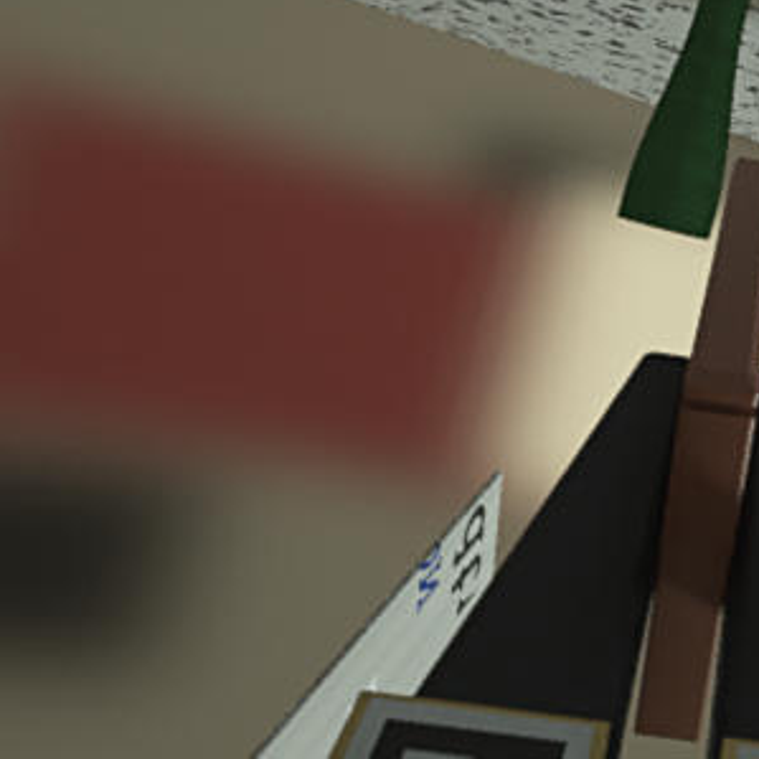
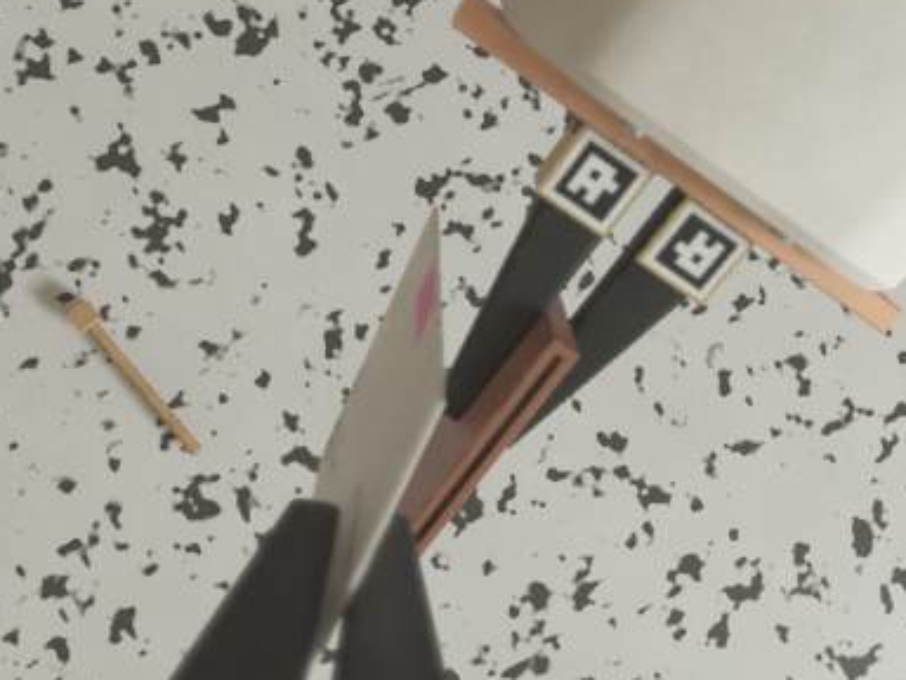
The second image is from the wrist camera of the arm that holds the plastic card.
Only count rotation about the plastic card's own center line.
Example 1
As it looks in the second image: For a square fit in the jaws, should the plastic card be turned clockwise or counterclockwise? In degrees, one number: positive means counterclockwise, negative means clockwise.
13
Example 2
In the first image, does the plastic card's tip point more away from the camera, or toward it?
toward
